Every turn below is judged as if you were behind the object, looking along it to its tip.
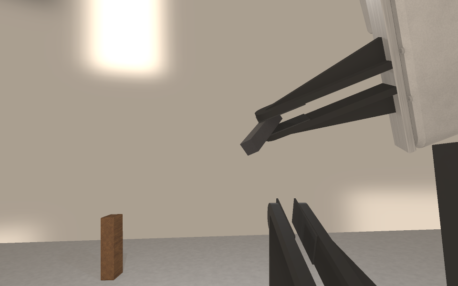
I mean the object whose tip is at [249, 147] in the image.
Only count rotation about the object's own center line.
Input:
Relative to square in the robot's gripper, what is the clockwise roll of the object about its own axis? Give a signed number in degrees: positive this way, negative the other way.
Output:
15
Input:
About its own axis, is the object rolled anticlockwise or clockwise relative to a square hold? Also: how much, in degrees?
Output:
clockwise, 15 degrees
